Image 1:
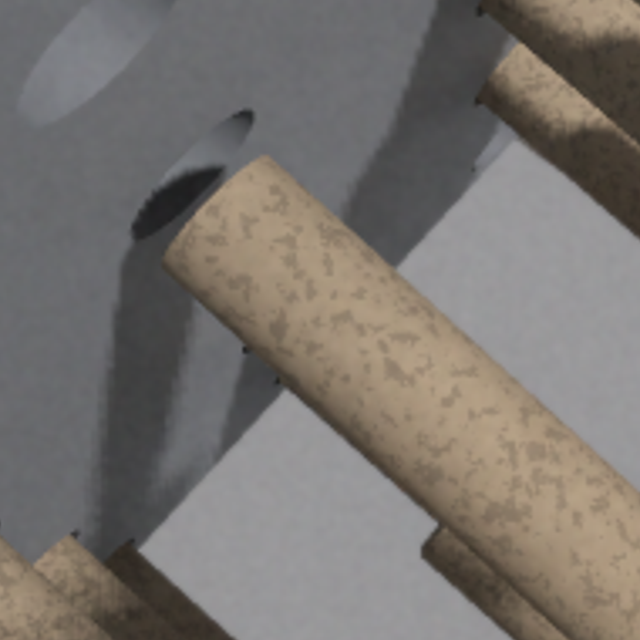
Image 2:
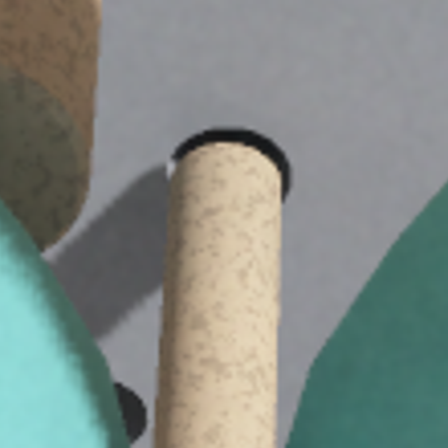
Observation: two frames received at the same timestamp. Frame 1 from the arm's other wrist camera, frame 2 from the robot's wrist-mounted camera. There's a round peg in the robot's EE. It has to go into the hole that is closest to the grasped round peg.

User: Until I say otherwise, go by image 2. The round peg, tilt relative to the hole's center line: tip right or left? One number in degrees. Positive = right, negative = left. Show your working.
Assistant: Tip at [225, 186]
20 mm back along its center line: [216, 392]
If it were straight, that would be at [222, 387]
The difference has a component of 6.6 px left
At about 15.13 px/mm, that's 6.6 / 15.13 = 0.4 mm
Its tail end leans asin(0.4 / 20) = 1° that way, so its tip points right
=> +1
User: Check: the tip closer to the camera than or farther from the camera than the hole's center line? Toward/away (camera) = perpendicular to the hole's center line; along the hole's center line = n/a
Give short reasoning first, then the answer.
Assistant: Image 2: tip at [225, 186], hole at [228, 177]
Image 1: tip at [216, 212], hole at [193, 174]
Let g be the gap along the axis, d the offset away from image 2's camera, and s the offset to the right in image 2
s ≈ -0.2 mm
In image 2 it looks 0.6 mm out along the axis: 0.65 g + 0.76 d = 0.6
In image 1 it looks 2.2 mm out along the axis: 0.97 g + 0.21 d - 0.08 s = 2.2
Solving: g = 2.6 mm, d = -1.4 mm
=> Closer
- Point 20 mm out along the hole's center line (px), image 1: [476, 426]
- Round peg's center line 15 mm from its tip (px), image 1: [429, 405]
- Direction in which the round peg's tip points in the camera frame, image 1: [-0.75, -0.66, 0.05]
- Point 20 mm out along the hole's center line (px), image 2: [226, 374]
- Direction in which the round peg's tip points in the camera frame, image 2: [0.03, -0.81, 0.59]
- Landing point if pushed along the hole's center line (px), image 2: [226, 163]
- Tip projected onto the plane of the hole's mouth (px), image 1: [180, 180]
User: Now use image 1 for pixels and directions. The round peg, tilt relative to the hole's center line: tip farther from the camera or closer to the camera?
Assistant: Closer
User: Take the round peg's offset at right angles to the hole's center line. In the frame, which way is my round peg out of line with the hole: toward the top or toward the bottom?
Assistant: bottom
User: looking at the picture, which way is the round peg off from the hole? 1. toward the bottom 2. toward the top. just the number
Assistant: 1
